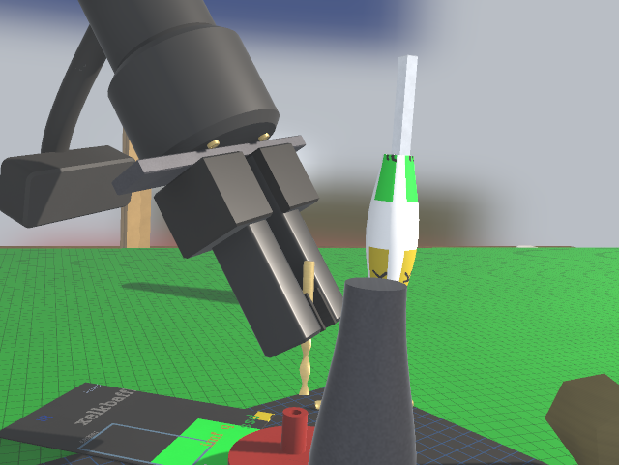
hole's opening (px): (295, 412)
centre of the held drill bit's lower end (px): (304, 394)
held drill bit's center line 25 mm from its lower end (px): (306, 335)
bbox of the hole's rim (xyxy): [289, 409, 301, 414]
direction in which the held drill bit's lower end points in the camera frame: [-0.04, 1.00, 0.03]
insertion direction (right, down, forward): [-0.06, 0.99, 0.13]
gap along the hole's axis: 8.7 mm
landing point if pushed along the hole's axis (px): (302, 414)
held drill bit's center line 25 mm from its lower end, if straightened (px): (307, 337)
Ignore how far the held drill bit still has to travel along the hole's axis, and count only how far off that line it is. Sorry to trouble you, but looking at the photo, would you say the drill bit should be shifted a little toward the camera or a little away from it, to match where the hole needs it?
away
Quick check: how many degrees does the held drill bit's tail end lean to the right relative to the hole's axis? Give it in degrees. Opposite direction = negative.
-1
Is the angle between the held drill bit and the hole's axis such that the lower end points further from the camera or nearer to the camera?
nearer
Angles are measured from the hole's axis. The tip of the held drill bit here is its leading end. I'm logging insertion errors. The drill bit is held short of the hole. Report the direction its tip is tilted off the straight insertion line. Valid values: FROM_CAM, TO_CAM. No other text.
TO_CAM
